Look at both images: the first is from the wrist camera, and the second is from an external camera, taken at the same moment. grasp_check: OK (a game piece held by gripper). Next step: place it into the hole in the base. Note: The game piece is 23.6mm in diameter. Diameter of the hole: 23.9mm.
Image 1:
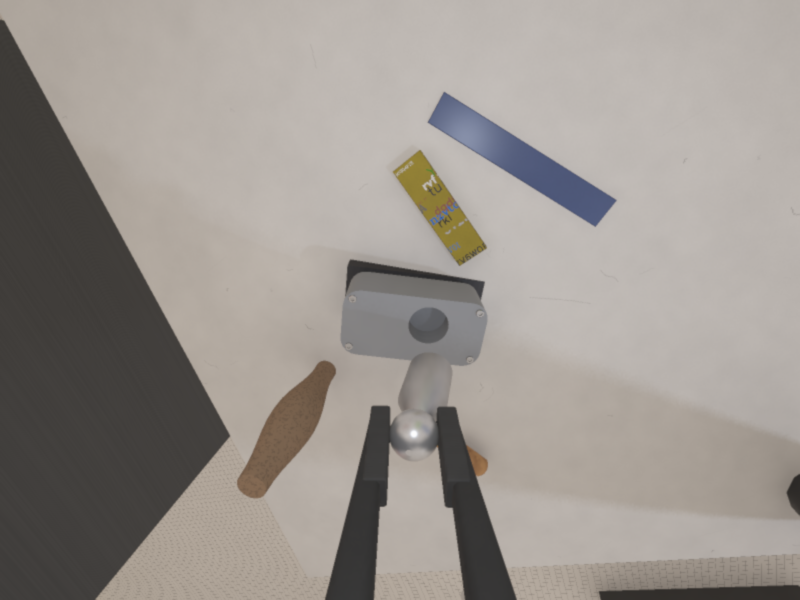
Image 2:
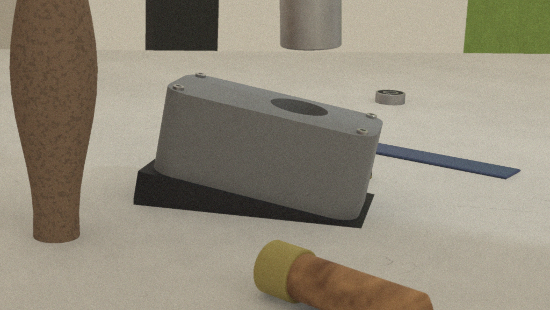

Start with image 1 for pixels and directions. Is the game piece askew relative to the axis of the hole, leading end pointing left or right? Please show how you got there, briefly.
Leading end at (430, 370)
50 mm back along its center line: (413, 435)
If it were straight, that would be at (438, 437)
The difference has a component of 24.7 px left
At about 2.38 px/mm, that's 24.7 / 2.38 = 10.4 mm
Its rear end leans asin(10.4 / 50) = 12° that way, so its leading end points right
Answer: right
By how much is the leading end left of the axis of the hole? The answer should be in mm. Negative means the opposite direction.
2.1
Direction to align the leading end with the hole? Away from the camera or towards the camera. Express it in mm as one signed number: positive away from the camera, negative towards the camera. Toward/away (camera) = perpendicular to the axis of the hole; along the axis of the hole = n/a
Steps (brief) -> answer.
Image 1: leading end at (430, 370), hole at (428, 325)
Image 2: leading end at (310, 45), hole at (299, 106)
Let g be the gap along the axis, d the offset away from image 1's camera, and s the offset to the right in image 1
s ≈ -2.1 mm
In image 1 it looks 24.2 mm out along the axis: 0.45 g + 0.89 d + 0.01 s = 24.2
In image 2 it looks 23.8 mm out along the axis: 0.98 g - 0.22 d + 0.03 s = 23.8
Solving: g = 27.4 mm, d = 13.4 mm
Answer: -13.4
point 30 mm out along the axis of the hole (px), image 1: (432, 351)
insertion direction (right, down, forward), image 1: [0.01, -0.38, 0.92]
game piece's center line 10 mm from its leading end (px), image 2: (310, 19)
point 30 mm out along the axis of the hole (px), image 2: (314, 34)
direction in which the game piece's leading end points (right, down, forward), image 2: [0.02, 0.96, 0.27]
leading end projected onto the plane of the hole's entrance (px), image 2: (296, 114)
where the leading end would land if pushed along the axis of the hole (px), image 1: (427, 345)
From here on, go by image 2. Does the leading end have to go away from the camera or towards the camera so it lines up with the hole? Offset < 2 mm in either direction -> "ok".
away
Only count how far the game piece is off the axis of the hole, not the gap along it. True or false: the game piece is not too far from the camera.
True
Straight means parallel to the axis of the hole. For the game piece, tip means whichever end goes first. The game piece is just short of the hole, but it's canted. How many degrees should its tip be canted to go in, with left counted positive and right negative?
+12°
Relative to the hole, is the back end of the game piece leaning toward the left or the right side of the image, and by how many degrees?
Toward the left side, 12 degrees
